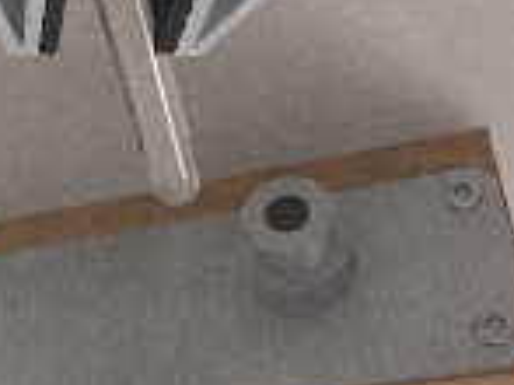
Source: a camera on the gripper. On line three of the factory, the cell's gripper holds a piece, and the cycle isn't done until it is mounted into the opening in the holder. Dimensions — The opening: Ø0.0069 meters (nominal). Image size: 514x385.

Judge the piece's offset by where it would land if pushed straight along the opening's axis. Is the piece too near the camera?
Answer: Yes

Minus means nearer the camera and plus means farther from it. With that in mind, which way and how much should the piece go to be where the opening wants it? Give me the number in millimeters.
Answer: +1.5 mm

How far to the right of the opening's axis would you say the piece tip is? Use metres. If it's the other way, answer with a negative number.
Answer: -0.0143

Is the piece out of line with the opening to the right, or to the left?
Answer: left
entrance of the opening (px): x=286, y=213
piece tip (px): x=176, y=187
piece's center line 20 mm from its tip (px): x=152, y=101
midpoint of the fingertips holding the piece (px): x=104, y=7
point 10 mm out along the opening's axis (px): x=278, y=178
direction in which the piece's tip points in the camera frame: [0.30, 0.51, 0.81]
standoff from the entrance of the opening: 0.0174 m
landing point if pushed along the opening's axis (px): x=198, y=248
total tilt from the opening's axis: 3°
